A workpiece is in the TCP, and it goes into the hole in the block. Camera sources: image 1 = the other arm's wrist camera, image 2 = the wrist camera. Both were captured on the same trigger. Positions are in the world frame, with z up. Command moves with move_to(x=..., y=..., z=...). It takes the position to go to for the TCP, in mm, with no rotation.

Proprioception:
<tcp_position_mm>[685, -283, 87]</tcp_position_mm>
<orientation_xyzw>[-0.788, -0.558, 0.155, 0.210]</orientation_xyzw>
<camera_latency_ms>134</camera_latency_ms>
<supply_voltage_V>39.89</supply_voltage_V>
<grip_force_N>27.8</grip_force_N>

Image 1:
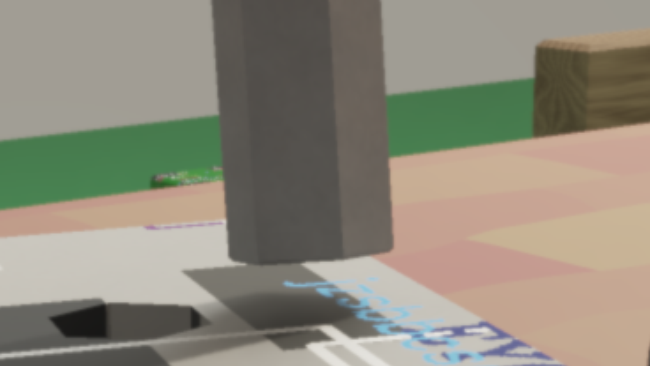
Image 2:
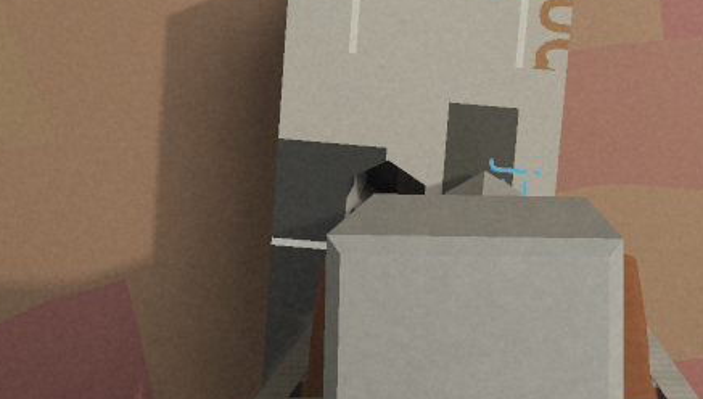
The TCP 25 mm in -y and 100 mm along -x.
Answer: move_to(x=585, y=-308, z=87)
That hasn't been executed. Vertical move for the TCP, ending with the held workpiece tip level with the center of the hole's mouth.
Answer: move_to(x=685, y=-283, z=83)
